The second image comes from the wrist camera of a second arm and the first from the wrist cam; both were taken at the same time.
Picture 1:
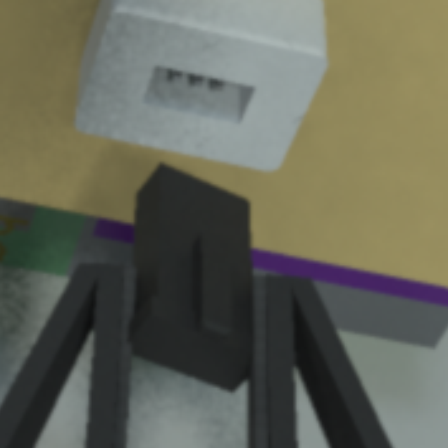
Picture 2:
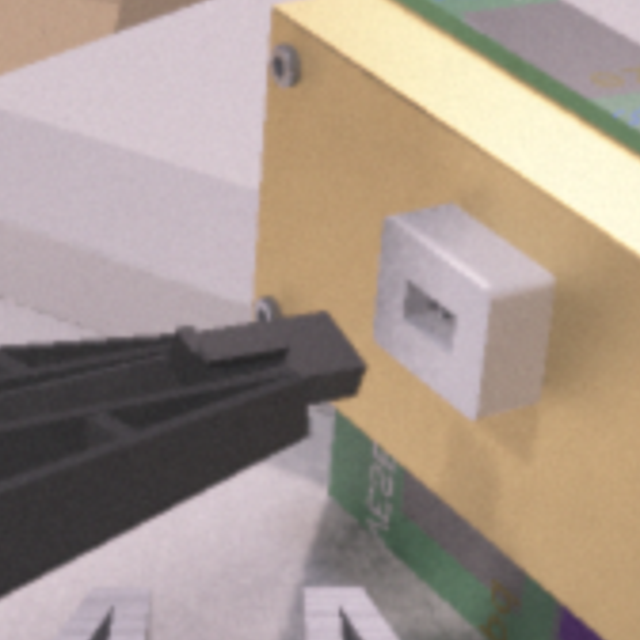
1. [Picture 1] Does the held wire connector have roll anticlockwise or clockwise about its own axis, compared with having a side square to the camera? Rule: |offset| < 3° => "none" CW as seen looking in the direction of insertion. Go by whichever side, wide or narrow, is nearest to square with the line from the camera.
clockwise
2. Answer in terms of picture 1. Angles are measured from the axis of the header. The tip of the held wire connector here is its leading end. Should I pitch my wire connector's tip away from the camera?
No.
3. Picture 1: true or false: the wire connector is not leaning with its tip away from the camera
false
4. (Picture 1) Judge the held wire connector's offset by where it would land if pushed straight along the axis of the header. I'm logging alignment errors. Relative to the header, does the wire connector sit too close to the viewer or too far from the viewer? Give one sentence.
It sits too far from the viewer.
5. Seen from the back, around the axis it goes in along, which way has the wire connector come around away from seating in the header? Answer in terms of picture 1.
Clockwise
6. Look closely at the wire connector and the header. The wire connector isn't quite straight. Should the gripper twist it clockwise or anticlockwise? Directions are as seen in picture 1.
anticlockwise
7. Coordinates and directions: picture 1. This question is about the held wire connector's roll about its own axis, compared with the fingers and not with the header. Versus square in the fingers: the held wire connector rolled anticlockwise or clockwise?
clockwise
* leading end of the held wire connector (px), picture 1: [192, 194]
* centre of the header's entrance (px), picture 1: [198, 95]
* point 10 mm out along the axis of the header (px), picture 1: [196, 175]
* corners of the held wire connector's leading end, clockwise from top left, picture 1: [160, 159], [249, 197], [223, 228], [135, 191]
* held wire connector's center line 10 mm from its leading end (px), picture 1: [192, 278]
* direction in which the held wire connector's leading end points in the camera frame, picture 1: [0.02, -0.66, 0.75]
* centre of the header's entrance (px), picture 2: [429, 317]
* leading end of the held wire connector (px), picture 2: [343, 353]
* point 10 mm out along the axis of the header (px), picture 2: [350, 336]
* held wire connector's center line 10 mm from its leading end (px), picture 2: [262, 367]
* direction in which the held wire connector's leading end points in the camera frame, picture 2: [0.86, -0.16, 0.49]
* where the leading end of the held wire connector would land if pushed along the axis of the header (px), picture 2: [428, 332]
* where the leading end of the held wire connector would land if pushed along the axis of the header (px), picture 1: [194, 109]
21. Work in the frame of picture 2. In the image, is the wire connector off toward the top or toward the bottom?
Bottom
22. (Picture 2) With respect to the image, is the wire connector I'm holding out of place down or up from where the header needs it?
down
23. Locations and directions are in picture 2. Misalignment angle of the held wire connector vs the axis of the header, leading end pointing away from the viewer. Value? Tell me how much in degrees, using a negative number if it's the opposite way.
+2.3
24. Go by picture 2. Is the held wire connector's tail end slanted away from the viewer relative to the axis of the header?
no
